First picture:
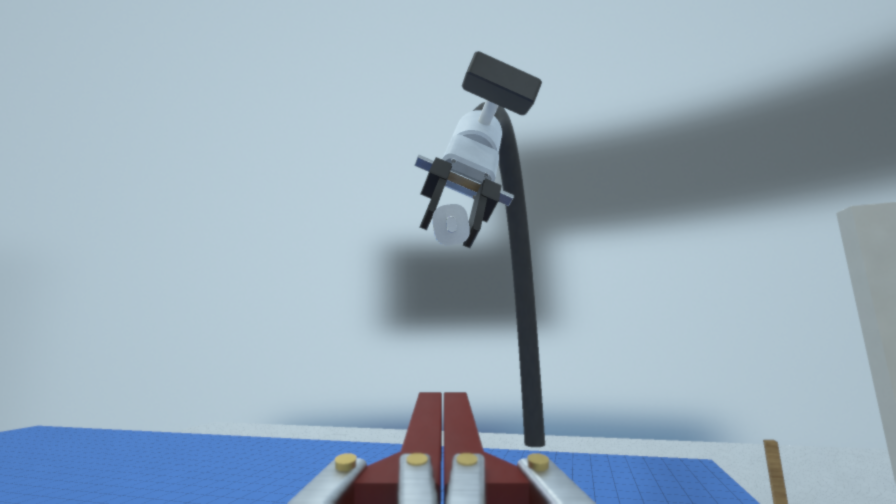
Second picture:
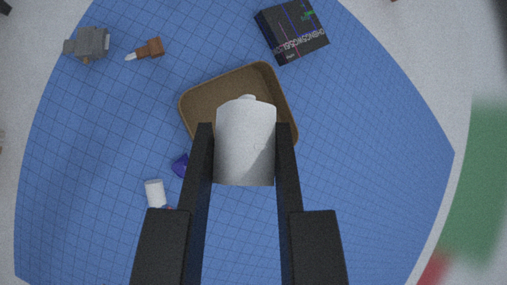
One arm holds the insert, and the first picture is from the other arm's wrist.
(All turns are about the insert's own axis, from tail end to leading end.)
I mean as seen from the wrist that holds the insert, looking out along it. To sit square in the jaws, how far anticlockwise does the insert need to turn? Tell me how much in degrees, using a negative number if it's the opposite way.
31

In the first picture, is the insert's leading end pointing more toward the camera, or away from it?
Toward

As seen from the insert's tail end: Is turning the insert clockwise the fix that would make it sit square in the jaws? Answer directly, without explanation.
No
